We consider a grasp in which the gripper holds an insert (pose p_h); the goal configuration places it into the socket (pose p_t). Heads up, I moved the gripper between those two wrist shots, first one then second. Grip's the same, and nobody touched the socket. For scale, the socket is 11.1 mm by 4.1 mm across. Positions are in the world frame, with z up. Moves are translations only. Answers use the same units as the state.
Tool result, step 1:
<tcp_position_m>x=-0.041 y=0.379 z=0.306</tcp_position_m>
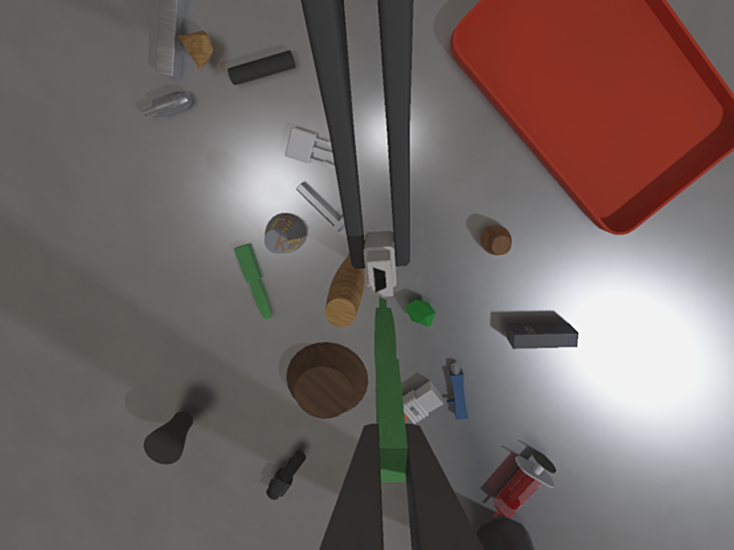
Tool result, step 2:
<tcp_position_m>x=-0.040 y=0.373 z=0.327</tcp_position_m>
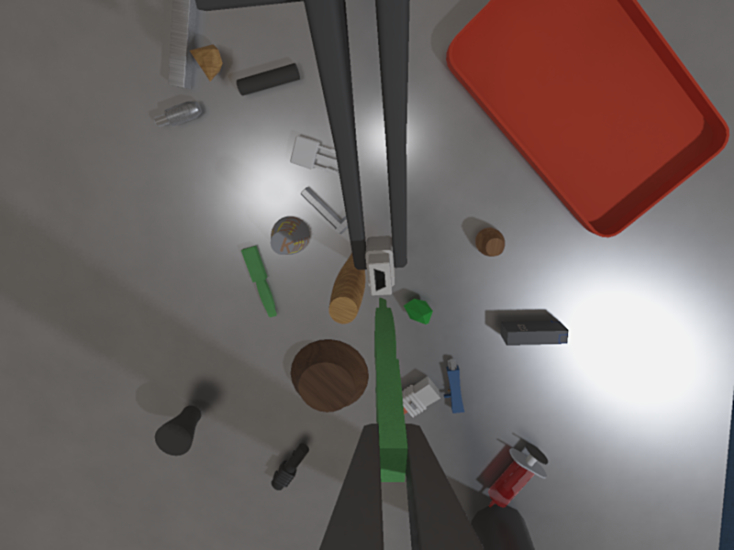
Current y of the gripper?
0.373 m
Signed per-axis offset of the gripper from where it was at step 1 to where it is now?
x=0.001 y=-0.006 z=0.021
